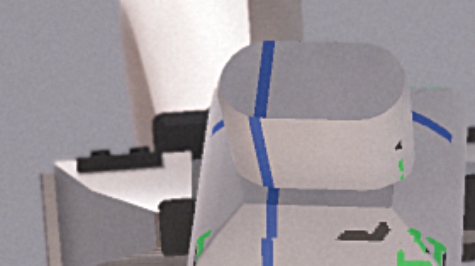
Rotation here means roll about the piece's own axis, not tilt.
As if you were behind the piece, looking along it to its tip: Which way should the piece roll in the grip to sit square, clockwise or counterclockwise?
clockwise
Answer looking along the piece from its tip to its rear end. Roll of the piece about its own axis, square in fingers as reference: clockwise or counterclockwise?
clockwise
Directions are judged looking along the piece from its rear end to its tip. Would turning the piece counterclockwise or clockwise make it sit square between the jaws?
clockwise
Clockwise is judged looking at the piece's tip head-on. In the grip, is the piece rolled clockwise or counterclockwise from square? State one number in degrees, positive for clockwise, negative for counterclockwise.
+11
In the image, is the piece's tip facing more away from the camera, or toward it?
toward
